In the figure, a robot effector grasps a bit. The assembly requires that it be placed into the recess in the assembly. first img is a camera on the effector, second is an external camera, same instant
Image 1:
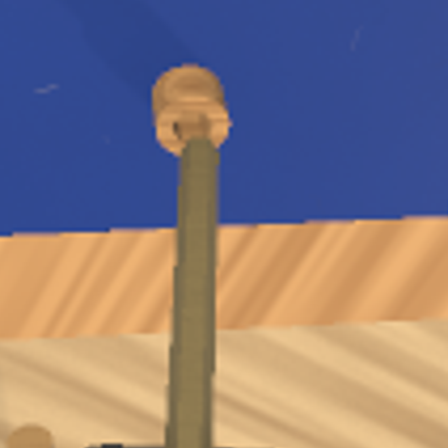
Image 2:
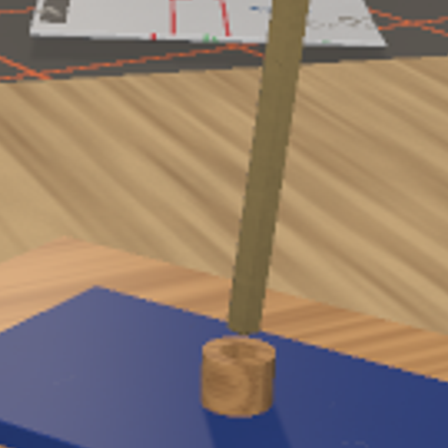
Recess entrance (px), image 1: (192, 127)
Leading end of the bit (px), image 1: (199, 150)
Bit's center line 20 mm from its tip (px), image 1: (195, 256)
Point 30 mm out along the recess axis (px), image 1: (224, 302)
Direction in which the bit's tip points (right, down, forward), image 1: [0.03, -0.61, 0.79]
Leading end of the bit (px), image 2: (243, 327)
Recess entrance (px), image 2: (239, 351)
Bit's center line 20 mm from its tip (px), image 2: (266, 166)
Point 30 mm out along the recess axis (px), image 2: (251, 91)
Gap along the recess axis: 2.2 mm
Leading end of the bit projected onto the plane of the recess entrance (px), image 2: (242, 345)
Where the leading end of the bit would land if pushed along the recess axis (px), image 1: (197, 138)
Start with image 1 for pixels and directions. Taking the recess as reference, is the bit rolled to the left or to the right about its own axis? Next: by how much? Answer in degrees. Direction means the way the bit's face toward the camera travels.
Unclear from this view: somewhere between 9.0° left and 23.0° right. I'd look again from closer, or from another side.
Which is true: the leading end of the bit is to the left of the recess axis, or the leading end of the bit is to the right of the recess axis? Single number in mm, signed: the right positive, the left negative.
0.3
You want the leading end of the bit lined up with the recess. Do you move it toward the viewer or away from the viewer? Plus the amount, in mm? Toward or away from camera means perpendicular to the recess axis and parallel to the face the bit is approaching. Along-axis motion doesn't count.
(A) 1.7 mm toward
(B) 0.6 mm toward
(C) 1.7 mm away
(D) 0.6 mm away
A
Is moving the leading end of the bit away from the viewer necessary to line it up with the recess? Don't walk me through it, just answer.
No
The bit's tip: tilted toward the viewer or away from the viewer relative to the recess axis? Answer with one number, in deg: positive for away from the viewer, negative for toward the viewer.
4.3
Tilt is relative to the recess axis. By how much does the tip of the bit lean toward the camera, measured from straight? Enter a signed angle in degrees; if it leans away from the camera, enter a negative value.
-4.3°
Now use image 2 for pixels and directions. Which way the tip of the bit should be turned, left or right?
It should be turned to the right.
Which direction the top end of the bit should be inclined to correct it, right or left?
It should be inclined to the left.
